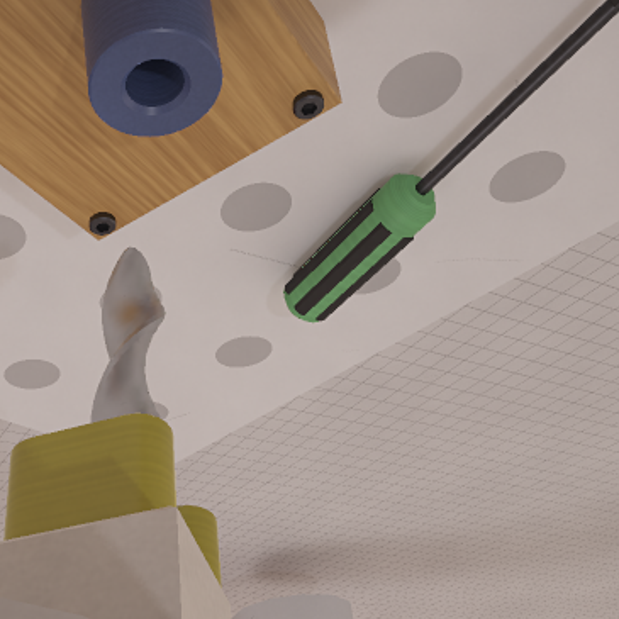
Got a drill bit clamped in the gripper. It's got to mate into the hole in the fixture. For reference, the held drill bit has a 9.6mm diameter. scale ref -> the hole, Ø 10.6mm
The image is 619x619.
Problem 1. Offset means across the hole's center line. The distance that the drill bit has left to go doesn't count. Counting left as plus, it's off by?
6.6 mm
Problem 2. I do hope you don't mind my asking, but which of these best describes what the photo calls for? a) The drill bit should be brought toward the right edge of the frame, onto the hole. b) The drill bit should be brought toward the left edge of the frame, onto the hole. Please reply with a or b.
a
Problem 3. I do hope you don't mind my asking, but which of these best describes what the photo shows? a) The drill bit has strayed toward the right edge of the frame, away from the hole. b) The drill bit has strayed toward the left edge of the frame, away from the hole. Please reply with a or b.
b
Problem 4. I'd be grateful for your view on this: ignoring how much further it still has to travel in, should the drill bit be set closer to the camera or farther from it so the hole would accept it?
farther
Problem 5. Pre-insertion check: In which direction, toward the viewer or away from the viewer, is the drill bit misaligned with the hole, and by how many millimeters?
Toward the viewer, 4.1 mm
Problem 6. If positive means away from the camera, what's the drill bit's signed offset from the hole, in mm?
-4.1 mm
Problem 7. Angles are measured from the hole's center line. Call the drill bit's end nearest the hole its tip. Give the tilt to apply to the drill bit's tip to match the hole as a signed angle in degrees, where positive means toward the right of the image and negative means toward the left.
-5°
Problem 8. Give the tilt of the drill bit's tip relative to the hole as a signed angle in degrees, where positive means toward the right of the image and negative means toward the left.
+5°
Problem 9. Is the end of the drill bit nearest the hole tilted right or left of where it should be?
right
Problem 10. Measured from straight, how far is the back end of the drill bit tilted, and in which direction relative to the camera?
18°, toward the camera
